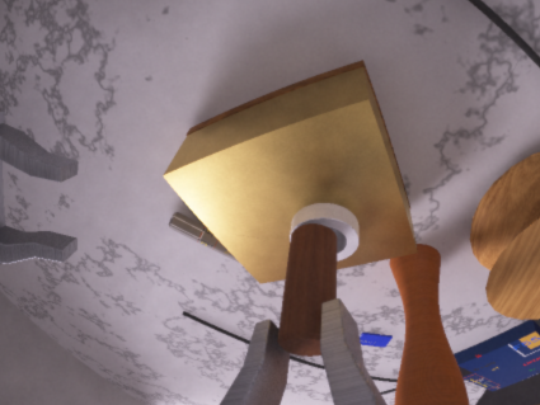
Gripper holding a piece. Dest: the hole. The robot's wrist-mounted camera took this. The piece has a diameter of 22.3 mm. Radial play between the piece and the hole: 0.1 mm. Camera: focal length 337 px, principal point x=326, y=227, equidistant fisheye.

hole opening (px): x=324, y=242
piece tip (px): x=314, y=236
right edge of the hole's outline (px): x=346, y=243
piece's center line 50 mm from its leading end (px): x=307, y=332
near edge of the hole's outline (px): x=325, y=226
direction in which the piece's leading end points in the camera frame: [0.03, -0.73, 0.68]
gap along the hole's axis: 1 mm
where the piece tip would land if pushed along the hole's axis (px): x=314, y=234
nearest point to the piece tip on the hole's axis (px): x=324, y=244
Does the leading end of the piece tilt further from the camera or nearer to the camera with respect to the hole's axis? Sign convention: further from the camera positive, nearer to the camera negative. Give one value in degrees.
+1
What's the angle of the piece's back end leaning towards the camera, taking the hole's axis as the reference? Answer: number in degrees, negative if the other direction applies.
+1
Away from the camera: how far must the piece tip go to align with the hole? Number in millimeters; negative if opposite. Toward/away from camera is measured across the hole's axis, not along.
+5
